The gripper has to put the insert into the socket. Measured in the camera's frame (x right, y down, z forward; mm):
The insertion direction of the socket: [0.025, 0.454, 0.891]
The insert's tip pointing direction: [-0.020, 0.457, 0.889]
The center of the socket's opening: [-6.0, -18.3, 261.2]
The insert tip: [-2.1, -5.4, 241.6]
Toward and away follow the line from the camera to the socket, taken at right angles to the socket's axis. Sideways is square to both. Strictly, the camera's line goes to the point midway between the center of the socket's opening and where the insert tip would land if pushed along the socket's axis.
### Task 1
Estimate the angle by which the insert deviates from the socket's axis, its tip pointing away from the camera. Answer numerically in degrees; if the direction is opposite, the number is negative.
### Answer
0
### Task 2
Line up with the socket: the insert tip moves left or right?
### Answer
left
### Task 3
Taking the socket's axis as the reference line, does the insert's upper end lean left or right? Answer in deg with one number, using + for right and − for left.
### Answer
+3
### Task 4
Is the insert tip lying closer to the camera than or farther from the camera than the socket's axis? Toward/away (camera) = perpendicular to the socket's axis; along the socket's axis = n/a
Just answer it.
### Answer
closer
